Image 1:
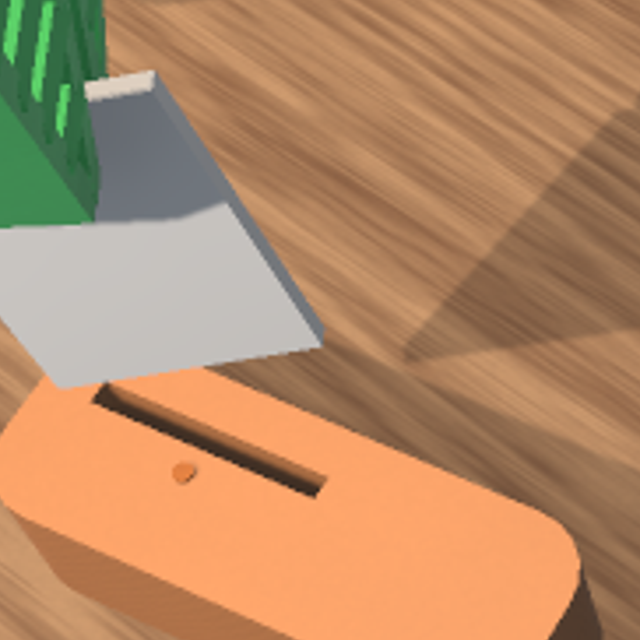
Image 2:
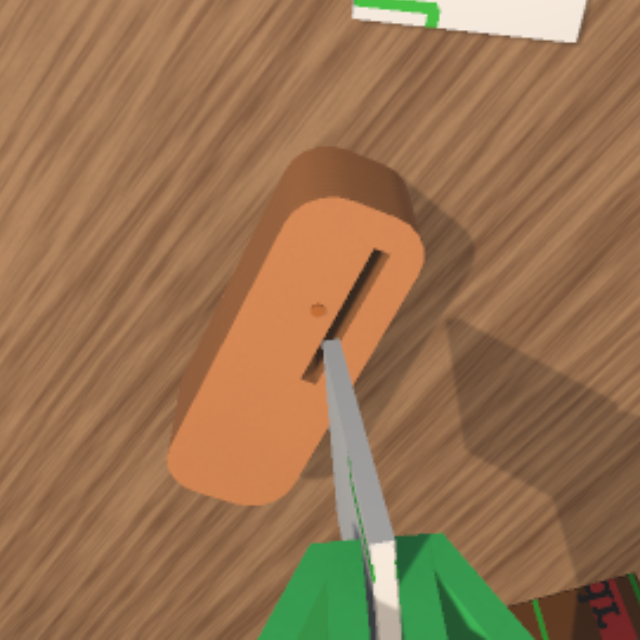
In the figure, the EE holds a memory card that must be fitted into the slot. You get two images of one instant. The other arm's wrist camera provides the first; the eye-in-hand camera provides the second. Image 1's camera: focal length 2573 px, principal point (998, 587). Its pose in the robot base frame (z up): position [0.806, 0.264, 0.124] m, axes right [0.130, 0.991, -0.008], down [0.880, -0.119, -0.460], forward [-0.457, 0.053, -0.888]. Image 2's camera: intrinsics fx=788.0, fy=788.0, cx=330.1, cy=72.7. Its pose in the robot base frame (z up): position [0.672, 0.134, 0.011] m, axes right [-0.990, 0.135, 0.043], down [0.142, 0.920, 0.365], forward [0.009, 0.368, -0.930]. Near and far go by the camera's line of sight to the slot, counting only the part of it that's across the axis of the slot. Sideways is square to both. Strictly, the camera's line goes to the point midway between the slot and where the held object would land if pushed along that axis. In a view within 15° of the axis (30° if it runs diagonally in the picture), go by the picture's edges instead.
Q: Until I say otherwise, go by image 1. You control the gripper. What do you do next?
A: Tilt the memory card's rear end 6° to the right and 10° nearer to the camera, pivoting on its leading end. Roll it 29° clockwise, as seen from its rear end. Shift the memory card 2 mm to the left and 3 mm further from the camera. Then push it straight in.
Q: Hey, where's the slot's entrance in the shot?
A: (208, 439)
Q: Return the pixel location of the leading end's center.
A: (192, 360)
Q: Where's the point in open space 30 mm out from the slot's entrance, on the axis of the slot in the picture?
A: (105, 251)
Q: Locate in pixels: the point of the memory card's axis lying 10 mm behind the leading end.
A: (138, 287)
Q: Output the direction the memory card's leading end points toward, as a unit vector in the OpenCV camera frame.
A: [0.19, 0.53, 0.83]
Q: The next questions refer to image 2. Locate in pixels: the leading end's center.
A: (338, 427)
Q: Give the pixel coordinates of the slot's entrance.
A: (344, 318)
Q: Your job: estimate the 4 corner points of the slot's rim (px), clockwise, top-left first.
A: (374, 248), (390, 254), (316, 384), (300, 379)
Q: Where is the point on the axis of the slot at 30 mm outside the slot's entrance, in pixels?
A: (360, 505)
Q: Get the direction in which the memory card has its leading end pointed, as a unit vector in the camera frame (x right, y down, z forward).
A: [-0.13, -0.19, 0.97]
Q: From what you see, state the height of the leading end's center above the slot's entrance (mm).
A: 16
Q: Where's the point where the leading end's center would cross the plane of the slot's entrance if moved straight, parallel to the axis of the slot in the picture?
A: (332, 338)
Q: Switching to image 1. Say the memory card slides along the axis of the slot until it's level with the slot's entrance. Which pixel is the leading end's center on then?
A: (242, 455)
